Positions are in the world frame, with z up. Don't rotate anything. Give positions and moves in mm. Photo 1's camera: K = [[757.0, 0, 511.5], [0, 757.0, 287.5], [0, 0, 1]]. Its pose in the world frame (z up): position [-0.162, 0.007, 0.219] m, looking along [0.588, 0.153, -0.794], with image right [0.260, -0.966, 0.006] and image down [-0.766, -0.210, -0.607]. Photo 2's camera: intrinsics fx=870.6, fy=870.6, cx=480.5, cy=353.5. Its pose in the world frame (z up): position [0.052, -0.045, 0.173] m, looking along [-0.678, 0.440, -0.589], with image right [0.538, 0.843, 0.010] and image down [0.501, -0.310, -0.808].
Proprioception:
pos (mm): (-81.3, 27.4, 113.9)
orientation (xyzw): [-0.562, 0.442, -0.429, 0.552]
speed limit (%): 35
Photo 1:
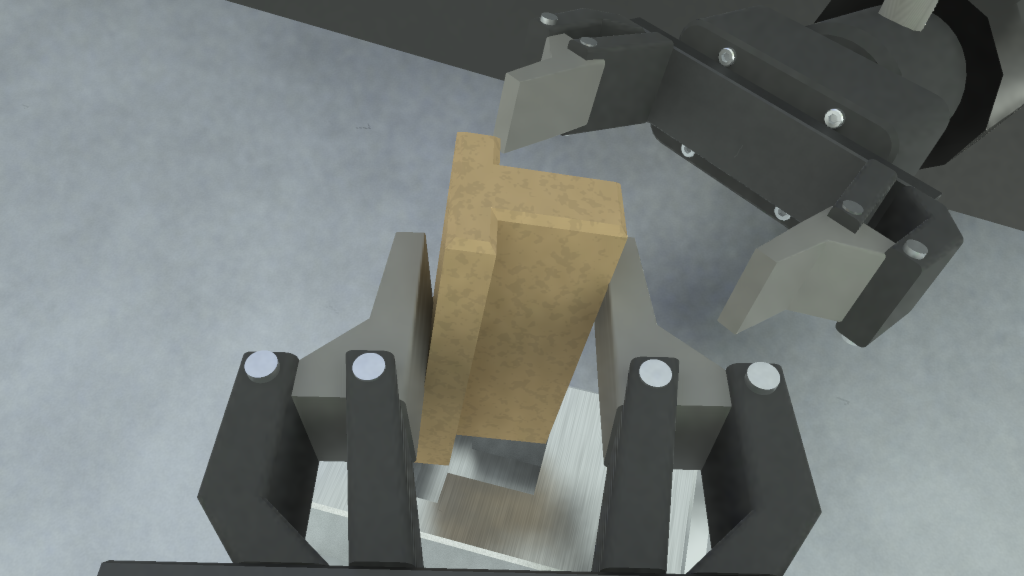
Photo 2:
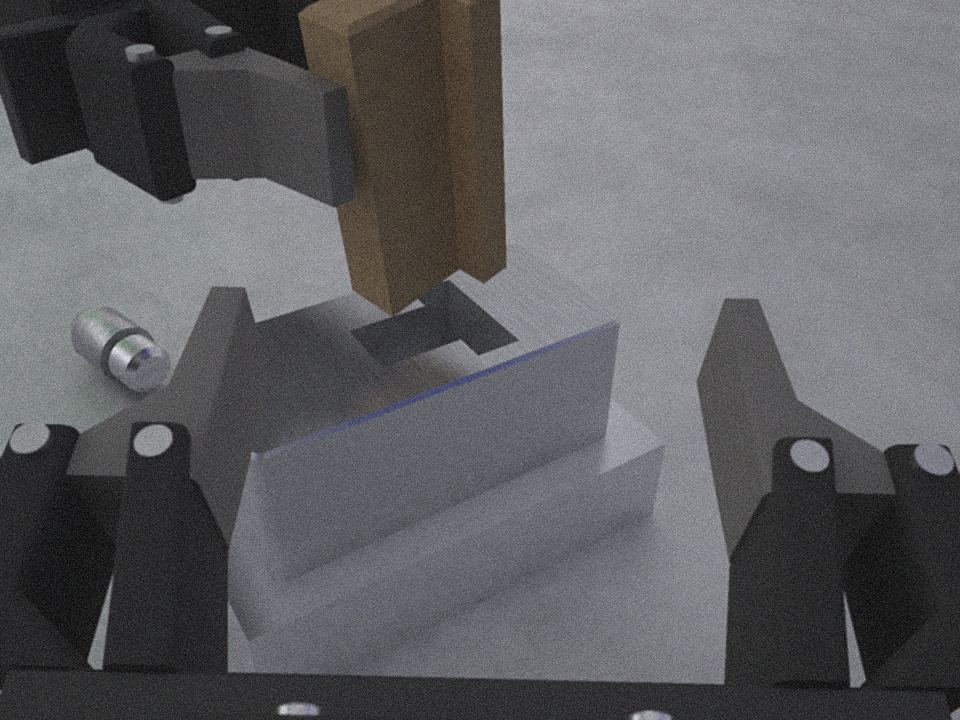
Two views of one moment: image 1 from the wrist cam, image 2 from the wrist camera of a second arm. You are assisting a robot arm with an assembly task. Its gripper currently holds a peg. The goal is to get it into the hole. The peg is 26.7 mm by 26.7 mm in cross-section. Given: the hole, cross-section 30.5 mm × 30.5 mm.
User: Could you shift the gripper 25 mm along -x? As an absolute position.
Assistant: (-106.3, 27.4, 113.9)
